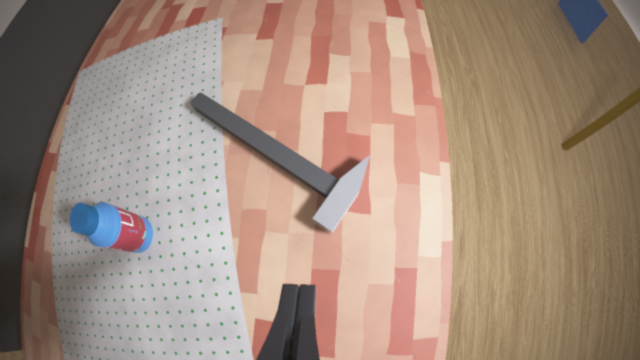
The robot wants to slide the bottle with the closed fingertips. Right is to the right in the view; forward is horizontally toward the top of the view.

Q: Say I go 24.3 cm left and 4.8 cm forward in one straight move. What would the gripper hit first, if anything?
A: Nothing
